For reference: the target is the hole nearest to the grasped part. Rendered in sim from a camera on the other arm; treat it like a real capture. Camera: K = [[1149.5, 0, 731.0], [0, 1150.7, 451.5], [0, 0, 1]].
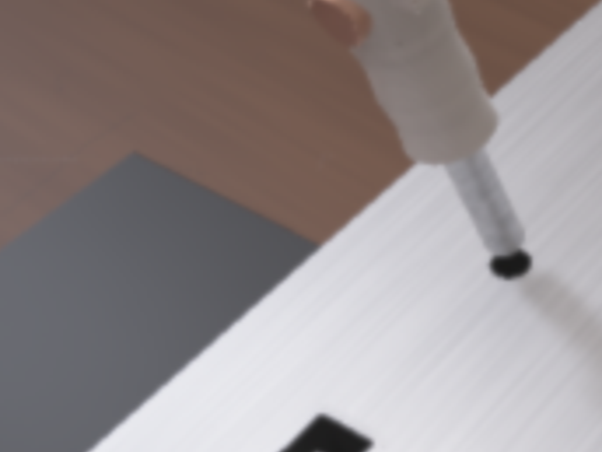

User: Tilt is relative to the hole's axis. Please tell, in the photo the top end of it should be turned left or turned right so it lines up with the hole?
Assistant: right
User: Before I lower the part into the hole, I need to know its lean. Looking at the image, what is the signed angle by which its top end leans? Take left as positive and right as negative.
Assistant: 10°
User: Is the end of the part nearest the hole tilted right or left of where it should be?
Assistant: right
